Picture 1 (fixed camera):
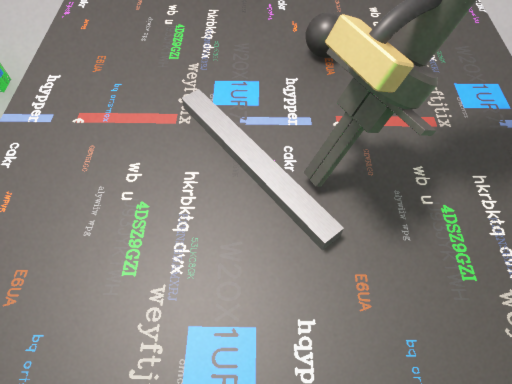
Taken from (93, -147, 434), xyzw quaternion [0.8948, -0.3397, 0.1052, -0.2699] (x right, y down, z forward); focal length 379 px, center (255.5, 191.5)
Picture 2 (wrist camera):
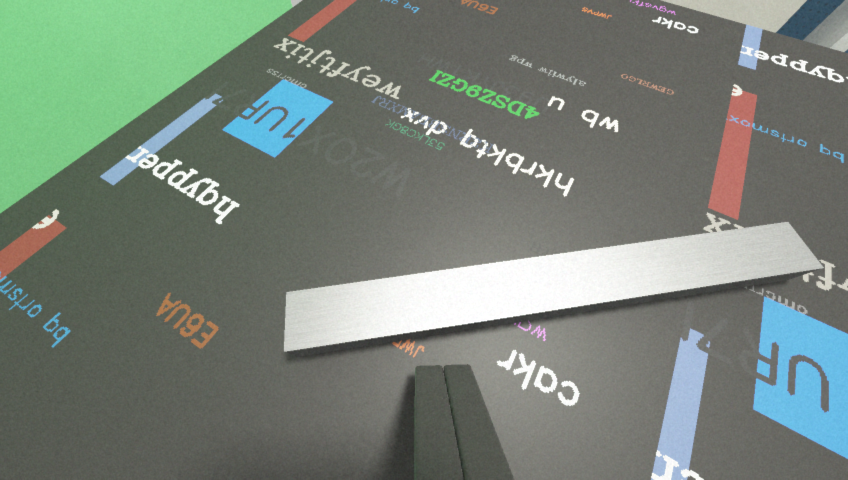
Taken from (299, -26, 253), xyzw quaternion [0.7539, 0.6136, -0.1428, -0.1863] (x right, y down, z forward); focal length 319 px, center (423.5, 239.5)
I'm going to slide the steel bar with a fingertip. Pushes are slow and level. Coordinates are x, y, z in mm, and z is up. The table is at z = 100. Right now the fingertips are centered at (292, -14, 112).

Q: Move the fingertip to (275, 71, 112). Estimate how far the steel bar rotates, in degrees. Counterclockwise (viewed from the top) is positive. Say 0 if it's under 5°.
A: 0
